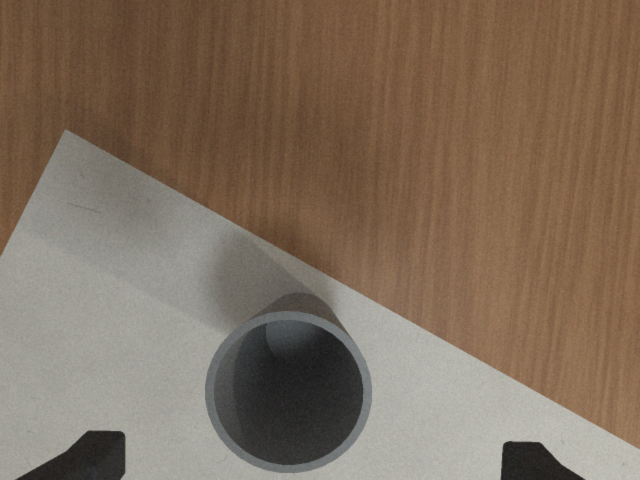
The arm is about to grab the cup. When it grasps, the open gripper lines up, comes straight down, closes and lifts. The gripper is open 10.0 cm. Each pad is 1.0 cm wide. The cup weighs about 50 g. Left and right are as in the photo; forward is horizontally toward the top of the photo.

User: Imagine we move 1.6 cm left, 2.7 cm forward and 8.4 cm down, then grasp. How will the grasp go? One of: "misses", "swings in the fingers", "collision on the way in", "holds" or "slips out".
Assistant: slips out

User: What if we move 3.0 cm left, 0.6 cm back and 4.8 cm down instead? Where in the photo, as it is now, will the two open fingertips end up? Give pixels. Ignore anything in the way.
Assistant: [108, 394] and [368, 401]

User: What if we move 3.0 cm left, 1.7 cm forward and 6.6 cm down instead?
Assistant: [128, 321] and [363, 327]

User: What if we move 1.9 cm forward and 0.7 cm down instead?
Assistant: [135, 373] and [492, 383]

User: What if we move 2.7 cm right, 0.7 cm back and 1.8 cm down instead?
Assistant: [240, 440] and [561, 449]

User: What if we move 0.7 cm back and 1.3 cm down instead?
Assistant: [147, 448] and [481, 457]
